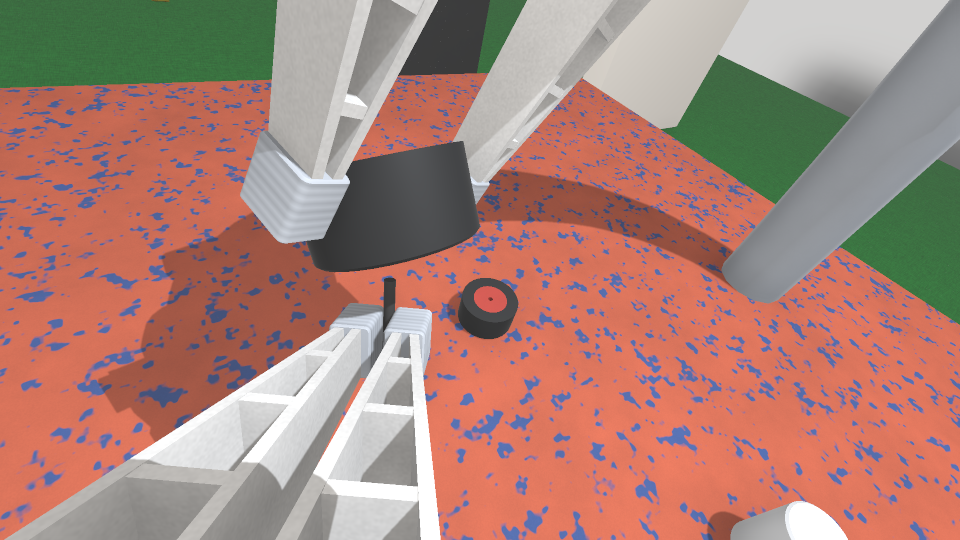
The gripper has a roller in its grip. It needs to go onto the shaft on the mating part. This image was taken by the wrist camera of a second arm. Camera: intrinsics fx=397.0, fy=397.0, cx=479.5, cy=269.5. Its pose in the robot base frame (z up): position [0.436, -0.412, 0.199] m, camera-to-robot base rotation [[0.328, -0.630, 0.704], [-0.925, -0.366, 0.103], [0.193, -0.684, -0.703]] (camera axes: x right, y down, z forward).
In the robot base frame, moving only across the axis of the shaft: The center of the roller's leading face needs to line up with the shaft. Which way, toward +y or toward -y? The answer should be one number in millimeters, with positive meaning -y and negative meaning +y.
-2.5
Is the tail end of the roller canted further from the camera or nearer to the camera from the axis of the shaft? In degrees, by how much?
5° further
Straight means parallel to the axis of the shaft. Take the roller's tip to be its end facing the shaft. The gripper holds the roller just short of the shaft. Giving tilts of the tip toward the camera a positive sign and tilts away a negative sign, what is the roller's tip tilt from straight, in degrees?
+5°
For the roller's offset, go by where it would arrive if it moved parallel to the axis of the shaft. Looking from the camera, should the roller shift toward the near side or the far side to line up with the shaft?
Far side
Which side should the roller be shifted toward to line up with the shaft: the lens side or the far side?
the far side
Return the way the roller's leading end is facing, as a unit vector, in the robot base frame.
[-0.32, -0.49, -0.81]
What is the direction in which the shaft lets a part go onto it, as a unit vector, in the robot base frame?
[-0.39, -0.22, -0.89]
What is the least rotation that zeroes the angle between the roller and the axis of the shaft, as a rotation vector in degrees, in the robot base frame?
[15, 2, -7]
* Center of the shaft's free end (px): (390, 279)
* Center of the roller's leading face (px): (400, 244)
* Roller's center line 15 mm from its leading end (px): (384, 186)
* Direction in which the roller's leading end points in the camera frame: [0.19, 0.94, 0.29]
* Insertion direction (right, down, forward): [-0.10, 0.94, 0.33]
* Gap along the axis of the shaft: 10.3 mm
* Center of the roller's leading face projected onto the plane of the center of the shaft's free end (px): (398, 281)
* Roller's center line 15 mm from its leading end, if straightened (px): (402, 185)
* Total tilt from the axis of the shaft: 17°
